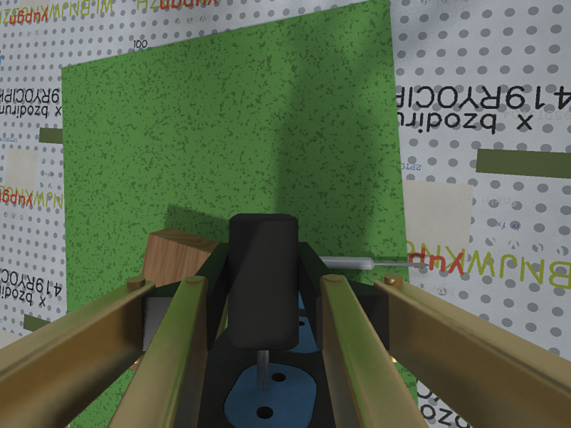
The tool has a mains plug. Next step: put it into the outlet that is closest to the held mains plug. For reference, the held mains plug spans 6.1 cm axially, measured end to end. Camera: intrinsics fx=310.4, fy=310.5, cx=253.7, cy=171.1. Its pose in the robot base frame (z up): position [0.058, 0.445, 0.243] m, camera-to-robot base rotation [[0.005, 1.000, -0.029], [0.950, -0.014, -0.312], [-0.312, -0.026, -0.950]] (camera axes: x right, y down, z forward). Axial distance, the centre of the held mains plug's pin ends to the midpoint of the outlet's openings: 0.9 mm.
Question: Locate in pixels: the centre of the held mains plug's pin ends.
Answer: (262, 372)
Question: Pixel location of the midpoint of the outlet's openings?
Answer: (272, 393)
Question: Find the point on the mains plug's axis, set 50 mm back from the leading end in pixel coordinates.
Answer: (263, 241)
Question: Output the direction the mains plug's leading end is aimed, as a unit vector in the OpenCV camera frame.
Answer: [-0.01, 1.00, -0.09]
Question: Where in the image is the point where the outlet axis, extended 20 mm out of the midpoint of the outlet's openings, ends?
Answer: (271, 336)
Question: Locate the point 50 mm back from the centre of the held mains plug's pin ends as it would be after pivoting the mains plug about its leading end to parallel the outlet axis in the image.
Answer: (261, 242)
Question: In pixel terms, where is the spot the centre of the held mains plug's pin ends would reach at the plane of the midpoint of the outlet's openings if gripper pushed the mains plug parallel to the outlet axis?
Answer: (262, 374)
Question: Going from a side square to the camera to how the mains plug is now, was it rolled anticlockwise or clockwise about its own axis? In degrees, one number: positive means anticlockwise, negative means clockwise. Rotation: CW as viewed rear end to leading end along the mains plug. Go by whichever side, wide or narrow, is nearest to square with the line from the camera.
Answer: 0
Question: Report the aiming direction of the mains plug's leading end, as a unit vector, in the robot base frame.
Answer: [1.00, 0.01, 0.06]
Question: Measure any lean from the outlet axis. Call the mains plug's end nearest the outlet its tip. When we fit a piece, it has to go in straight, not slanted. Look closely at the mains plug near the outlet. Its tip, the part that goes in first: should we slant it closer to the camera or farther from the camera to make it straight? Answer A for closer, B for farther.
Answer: B
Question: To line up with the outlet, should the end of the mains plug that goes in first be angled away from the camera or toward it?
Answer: away
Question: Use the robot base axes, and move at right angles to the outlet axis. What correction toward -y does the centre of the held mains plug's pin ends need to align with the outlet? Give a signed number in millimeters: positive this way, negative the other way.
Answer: -6.4
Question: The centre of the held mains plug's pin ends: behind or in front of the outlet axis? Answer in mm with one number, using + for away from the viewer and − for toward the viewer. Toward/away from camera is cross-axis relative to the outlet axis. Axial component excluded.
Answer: 10.8
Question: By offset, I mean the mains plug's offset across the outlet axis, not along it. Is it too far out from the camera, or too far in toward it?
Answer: Too far out from the camera, 10.8 mm.
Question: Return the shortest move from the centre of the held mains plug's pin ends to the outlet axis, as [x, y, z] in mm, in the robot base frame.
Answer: [0.0, 6.4, 9.4]
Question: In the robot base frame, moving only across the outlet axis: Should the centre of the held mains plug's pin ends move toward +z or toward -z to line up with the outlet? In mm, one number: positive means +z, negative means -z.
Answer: 9.4
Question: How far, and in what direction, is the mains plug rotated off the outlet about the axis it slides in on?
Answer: 17 degrees counterclockwise
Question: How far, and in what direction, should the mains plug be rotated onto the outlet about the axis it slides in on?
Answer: 17 degrees clockwise
